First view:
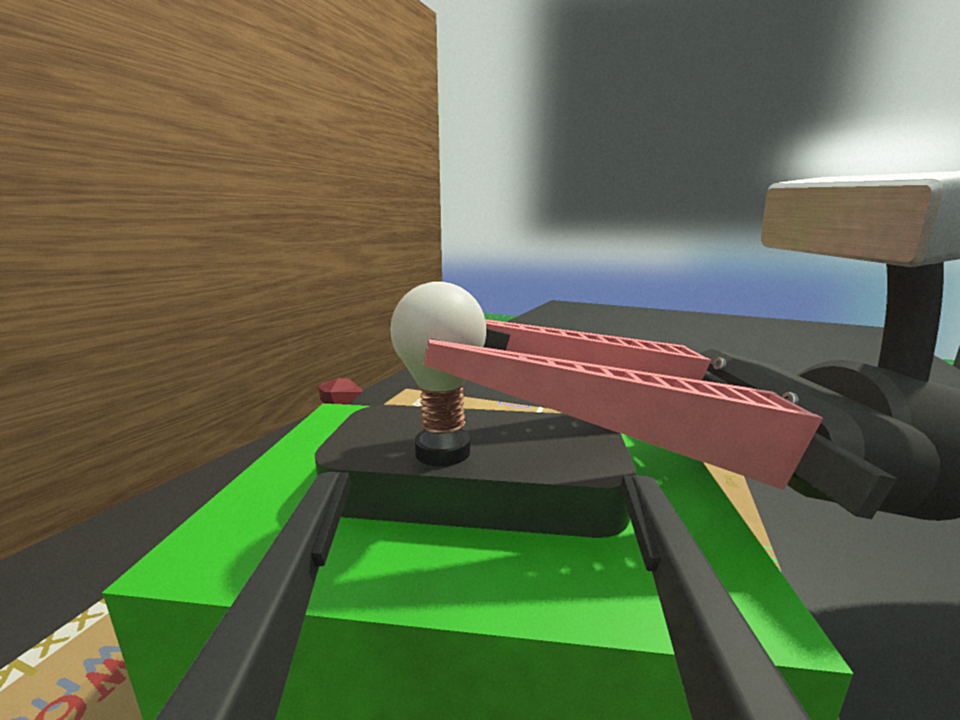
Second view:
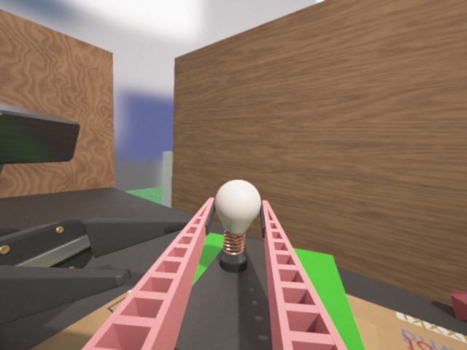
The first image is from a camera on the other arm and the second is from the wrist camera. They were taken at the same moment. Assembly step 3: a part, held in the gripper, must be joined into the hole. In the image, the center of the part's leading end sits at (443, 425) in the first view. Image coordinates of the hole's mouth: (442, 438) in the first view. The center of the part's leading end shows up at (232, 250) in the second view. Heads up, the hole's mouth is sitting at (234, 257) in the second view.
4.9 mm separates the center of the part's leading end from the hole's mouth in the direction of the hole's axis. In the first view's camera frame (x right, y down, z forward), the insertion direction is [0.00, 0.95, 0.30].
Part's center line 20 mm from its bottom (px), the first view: (440, 365)
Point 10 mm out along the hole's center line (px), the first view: (441, 409)
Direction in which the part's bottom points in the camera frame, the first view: [0.02, 0.97, 0.26]
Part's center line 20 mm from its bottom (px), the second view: (236, 219)
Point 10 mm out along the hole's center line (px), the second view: (234, 242)
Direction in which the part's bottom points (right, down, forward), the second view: [-0.10, 0.99, 0.10]
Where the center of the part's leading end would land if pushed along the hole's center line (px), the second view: (232, 257)
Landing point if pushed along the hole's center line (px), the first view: (443, 439)
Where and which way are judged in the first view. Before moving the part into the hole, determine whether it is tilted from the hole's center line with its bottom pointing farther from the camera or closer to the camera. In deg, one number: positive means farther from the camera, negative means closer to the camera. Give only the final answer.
-2
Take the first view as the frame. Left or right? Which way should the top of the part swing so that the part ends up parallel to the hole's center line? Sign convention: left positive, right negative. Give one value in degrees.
-1
